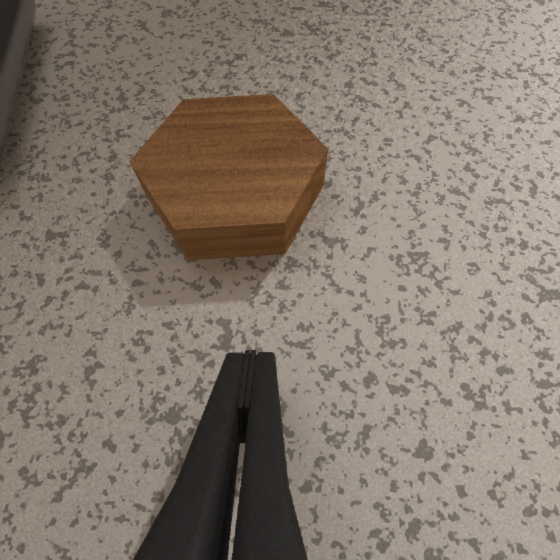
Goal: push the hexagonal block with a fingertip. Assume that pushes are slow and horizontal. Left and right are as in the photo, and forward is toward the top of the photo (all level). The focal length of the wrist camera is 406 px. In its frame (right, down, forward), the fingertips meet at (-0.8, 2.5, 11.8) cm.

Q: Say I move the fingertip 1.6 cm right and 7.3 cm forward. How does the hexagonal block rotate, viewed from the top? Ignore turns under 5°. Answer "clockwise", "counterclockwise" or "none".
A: counterclockwise

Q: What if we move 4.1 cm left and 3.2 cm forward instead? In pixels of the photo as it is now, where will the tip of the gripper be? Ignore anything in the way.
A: (131, 269)

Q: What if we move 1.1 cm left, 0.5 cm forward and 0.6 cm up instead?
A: (212, 344)

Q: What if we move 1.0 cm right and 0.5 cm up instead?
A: (284, 361)
